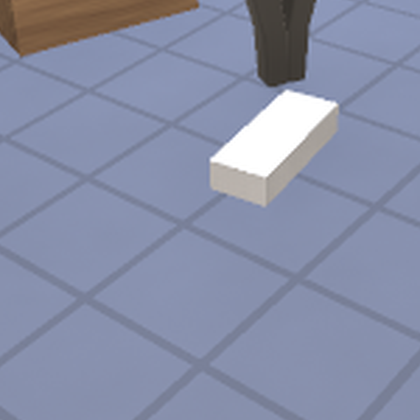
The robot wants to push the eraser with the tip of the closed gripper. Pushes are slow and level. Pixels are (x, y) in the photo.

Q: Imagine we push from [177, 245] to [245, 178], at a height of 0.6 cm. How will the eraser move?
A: It slides along with almost no turn.
